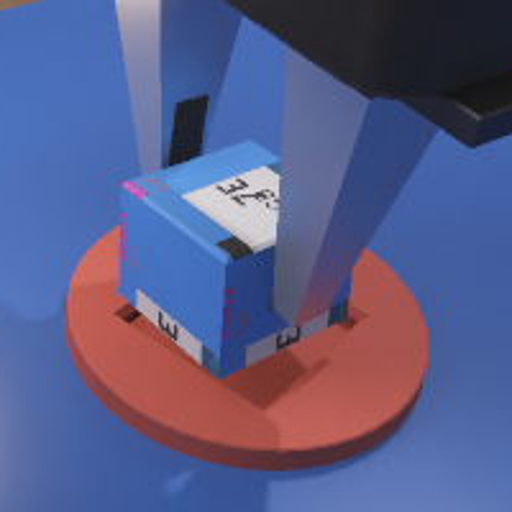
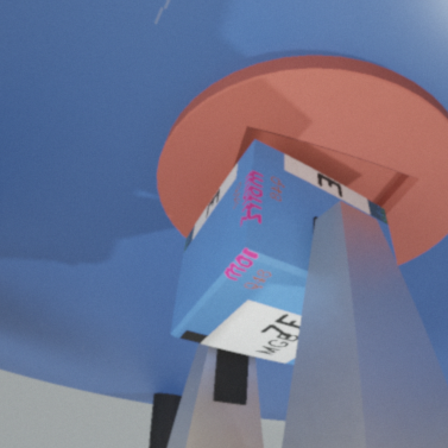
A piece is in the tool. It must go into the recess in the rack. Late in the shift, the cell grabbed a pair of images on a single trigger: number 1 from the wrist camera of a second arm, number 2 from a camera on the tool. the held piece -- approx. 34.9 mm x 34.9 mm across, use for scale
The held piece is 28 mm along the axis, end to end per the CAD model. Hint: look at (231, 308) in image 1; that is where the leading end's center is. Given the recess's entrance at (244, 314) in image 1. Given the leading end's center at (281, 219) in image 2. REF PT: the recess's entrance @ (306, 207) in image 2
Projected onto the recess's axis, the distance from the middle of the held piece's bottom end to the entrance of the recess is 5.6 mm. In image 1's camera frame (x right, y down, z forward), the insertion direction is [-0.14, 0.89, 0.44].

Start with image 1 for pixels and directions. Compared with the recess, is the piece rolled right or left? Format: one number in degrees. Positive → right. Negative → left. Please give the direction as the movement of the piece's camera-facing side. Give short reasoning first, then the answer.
Across its leading end, its midline runs from (169, 336) to (289, 283)
Matched to the recess, that would run from (183, 346) to (275, 274)
So it's rolled about 15° left
Final answer: -15
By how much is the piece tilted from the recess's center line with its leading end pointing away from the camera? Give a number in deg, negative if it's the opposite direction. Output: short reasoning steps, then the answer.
Leading end at (231, 308)
20 mm back along its center line: (237, 228)
If it were straight, that would be at (245, 233)
The difference has a component of 3.6 px away from the camera
At about 2.88 px/mm, that's 3.6 / 2.88 = 1.2 mm
Its tail end leans asin(1.2 / 20) = 3° that way, so its leading end points towards the camera
Final answer: -3
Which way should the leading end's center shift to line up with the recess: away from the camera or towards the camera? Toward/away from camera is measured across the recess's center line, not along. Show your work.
Image 1: leading end at (231, 308), recess at (244, 314)
Image 2: leading end at (281, 219), recess at (306, 207)
Let g be the gap along the axis, d the offset away from image 1's camera, and s the offset to the right in image 1
s ≈ -2.9 mm
In image 1 it looks 0.8 mm out along the axis: 0.77 g + 0.64 d = 0.8
In image 2 it looks -5.9 mm across the axis (right is positive): 0.99 d + 0.15 s = -5.9
Solving: g = 5.6 mm, d = -5.5 mm
Final answer: away
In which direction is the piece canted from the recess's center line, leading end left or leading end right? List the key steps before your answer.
Leading end at (231, 308)
20 mm back along its center line: (237, 228)
If it were straight, that would be at (245, 233)
The difference has a component of 8.9 px left
At about 4.82 px/mm, that's 8.9 / 4.82 = 1.8 mm
Its tail end leans asin(1.8 / 20) = 5° that way, so its leading end points right
Final answer: right
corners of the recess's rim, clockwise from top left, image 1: (123, 313), (226, 239), (360, 316), (265, 404)
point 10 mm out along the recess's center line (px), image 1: (251, 278)
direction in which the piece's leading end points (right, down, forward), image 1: [-0.06, 0.93, 0.37]
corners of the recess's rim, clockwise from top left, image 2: (252, 133), (410, 181), (341, 256), (219, 231)
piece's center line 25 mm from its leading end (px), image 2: (281, 312)
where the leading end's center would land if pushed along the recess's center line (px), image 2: (282, 201)
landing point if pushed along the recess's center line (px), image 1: (228, 328)
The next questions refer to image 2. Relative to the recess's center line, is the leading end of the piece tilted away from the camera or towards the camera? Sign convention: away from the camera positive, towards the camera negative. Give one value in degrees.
6
